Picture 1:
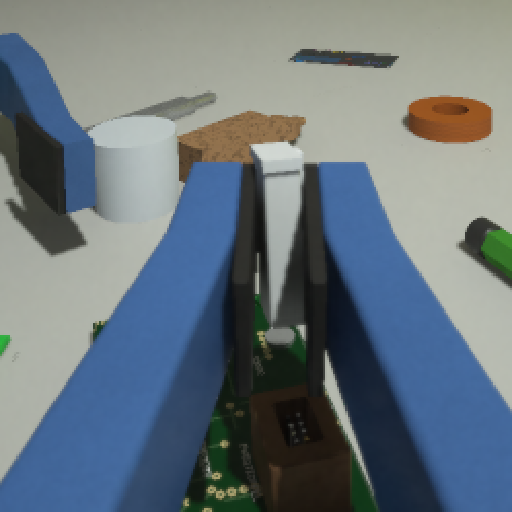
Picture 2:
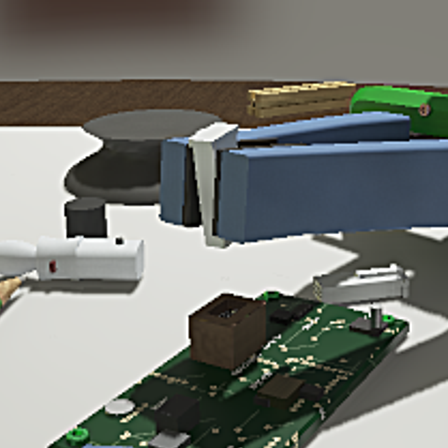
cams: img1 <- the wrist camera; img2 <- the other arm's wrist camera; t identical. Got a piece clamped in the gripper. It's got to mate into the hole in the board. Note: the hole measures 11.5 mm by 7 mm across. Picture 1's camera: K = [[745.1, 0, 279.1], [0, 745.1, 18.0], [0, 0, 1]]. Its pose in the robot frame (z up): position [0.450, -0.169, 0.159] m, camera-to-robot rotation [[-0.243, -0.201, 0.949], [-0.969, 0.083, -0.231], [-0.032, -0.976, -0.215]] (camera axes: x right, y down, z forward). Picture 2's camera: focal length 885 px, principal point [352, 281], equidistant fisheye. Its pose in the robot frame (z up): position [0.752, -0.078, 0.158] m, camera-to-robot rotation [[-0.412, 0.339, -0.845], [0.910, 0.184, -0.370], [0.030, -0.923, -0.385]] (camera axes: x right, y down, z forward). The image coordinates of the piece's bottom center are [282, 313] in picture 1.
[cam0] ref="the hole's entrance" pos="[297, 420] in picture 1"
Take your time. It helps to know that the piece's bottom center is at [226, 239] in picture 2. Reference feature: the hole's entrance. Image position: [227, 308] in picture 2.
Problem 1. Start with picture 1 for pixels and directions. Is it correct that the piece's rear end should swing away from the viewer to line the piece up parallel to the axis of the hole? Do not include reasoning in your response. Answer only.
No
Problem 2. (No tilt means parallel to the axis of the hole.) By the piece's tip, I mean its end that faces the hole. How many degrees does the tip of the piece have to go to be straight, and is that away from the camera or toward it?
8°, away from the camera
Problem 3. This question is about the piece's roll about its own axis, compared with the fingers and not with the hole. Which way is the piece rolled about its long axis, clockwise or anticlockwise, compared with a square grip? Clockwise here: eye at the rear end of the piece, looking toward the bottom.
Anticlockwise
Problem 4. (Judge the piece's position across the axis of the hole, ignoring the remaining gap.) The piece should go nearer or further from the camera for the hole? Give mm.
Nearer, 1.7 mm.
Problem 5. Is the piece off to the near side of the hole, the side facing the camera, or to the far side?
far
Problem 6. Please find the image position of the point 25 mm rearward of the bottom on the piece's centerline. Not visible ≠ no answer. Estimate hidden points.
[276, 178]
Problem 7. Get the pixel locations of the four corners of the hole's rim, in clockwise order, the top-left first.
[271, 403], [306, 395], [324, 439], [286, 448]
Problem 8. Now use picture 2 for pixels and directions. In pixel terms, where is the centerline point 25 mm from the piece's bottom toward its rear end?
[215, 150]
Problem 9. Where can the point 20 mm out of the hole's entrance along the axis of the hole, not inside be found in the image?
[225, 239]
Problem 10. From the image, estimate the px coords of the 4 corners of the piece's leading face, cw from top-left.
[204, 246], [227, 228], [247, 232], [225, 250]
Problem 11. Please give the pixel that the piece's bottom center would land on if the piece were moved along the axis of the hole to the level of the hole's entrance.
[228, 312]
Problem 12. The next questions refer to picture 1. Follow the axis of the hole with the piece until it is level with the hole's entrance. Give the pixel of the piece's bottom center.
[286, 414]
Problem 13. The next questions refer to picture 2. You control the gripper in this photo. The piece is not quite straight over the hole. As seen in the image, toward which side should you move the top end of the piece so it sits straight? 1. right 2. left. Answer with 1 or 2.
1
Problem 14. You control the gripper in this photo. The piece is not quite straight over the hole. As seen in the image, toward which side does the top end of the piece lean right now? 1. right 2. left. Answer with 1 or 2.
2
